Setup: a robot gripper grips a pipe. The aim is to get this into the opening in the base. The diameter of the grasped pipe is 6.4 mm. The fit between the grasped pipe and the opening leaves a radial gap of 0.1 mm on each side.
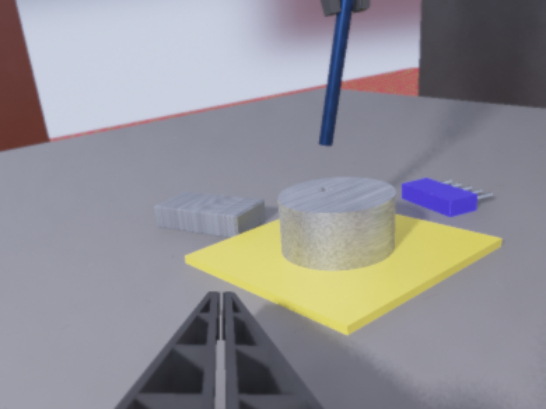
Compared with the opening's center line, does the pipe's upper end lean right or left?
right
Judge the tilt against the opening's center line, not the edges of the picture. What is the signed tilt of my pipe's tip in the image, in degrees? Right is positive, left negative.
-10.0°
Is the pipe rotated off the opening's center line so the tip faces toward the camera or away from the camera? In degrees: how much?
2.2° toward
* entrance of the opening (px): (325, 189)
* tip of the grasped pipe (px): (325, 144)
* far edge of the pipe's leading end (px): (325, 143)
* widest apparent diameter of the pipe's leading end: 14 px
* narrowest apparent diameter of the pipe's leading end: 3 px
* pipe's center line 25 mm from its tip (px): (333, 86)
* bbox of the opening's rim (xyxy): [318, 187, 332, 191]
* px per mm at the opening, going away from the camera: 0.6
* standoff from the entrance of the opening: 20.2 mm
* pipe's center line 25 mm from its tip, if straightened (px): (323, 86)
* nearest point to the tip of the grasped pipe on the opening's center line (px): (323, 145)
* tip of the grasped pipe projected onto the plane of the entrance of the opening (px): (326, 188)
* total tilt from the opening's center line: 10.3°
